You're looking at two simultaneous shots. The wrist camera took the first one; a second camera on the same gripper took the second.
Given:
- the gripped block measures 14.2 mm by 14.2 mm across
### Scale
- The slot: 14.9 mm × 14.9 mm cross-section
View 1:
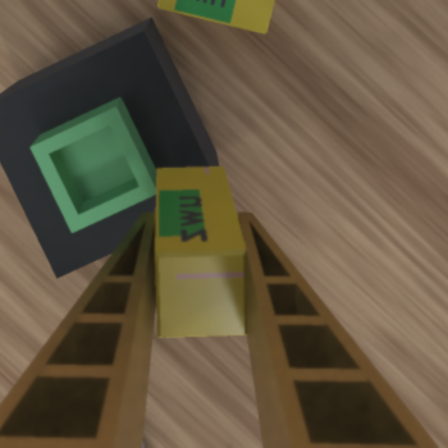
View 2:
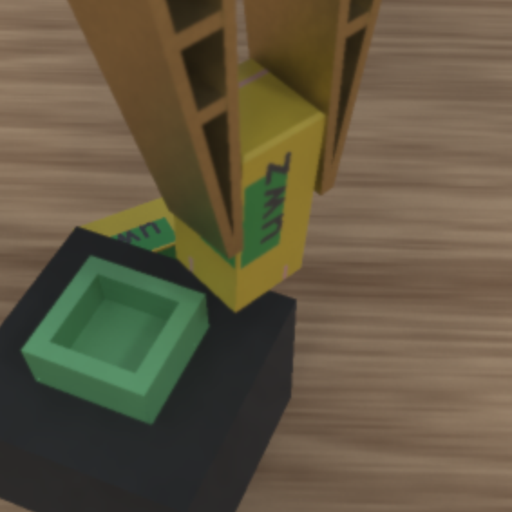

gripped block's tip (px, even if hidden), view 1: (190, 198)
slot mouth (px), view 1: (93, 170)
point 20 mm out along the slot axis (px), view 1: (75, 214)
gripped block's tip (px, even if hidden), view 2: (238, 265)
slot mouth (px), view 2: (115, 321)
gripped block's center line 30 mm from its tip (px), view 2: (247, 105)
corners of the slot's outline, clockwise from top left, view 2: (97, 273), (179, 302), (135, 373), (49, 341)
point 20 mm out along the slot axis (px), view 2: (88, 227)
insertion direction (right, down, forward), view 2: [-0.02, 0.50, 0.87]
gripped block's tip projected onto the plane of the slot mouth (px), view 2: (239, 272)
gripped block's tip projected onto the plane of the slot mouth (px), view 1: (190, 194)
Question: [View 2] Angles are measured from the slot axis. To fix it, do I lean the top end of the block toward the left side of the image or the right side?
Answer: Left side
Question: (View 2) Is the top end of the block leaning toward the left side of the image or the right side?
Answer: Right side
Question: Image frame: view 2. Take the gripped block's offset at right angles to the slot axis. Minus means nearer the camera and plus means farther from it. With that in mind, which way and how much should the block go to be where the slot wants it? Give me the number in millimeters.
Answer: -7 mm
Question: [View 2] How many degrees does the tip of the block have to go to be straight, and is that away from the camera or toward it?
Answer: 1.8°, toward the camera
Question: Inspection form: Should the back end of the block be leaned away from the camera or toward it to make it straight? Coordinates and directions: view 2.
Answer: The back end should be leaned 1.8° away from the camera.
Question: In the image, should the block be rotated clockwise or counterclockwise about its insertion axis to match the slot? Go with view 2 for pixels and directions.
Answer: counterclockwise
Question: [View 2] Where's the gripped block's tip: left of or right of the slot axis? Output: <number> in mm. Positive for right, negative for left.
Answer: 21
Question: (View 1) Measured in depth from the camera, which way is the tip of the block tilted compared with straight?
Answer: Toward the camera
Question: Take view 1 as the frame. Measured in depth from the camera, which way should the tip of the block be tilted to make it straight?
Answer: Away from the camera
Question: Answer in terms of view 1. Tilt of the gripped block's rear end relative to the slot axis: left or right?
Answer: right
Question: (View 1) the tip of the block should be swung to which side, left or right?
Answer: right
